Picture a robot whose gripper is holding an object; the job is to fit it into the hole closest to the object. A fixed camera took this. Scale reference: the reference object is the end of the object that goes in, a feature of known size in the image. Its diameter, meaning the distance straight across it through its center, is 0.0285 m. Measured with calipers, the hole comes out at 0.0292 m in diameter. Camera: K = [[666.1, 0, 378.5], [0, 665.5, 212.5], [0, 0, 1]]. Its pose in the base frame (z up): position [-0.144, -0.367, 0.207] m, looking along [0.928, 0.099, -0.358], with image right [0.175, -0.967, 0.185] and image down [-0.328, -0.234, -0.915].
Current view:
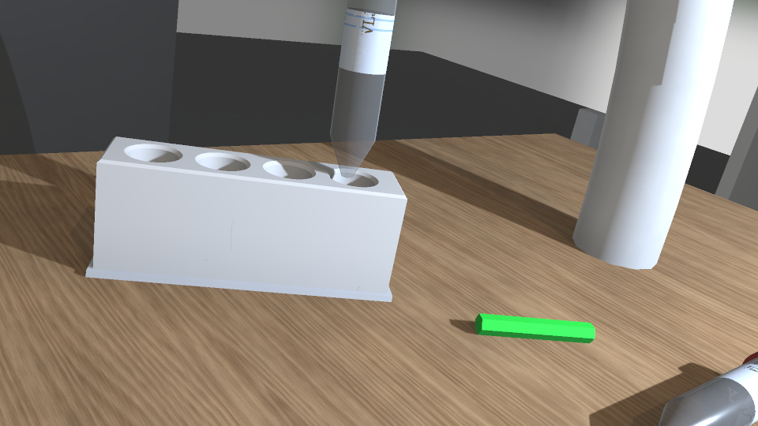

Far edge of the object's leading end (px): (347, 174)
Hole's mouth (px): (353, 177)
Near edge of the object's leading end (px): (346, 177)

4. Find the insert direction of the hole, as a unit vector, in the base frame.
[0.00, 0.00, -1.00]
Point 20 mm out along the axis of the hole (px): (358, 147)

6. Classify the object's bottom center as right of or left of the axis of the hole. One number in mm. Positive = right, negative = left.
-4

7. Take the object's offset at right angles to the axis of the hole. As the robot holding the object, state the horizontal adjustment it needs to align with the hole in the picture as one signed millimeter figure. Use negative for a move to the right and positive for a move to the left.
-4 mm

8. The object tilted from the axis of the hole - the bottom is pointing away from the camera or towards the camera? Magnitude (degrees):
Towards, 1°
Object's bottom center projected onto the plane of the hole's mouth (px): (346, 176)
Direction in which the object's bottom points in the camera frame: [-0.15, 0.93, 0.34]

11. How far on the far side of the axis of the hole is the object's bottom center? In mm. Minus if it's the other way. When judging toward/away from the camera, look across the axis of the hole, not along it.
0
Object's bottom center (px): (347, 176)

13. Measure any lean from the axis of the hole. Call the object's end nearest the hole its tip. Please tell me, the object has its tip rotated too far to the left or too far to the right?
Too far to the right.

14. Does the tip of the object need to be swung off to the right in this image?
No.
